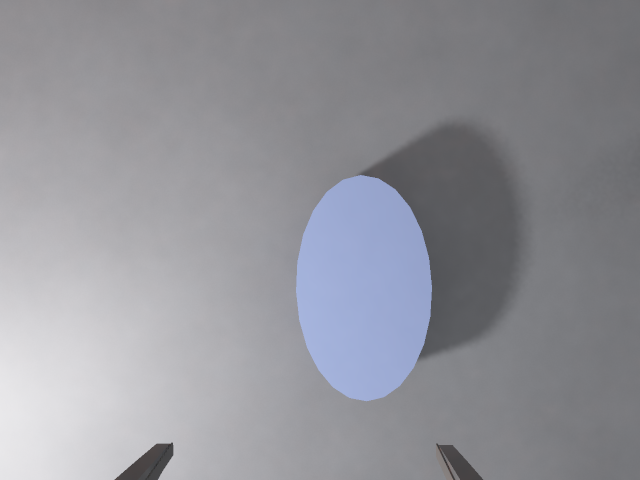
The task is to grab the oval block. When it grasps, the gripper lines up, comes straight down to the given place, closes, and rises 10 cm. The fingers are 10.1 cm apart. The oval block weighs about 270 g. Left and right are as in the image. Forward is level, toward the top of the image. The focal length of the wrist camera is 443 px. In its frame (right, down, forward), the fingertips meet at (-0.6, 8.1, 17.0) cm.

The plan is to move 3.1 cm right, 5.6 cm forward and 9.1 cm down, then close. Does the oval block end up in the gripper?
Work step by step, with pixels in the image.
Open fingertips: (279, 274) and (452, 274)
Their height above the table: 3.3 cm
Way in: clear.
The fingers overlap it by 0.6 cm from their tips.
Width at the pads: 7.5 cm
Once gripped, the pads press on it about 5° from head-on.
Weight: about 270 g
Center of mass: (361, 284), 0.8 cm horizontally from the middle of where it's gripped
The pads can hold that.
Answer: Yes.
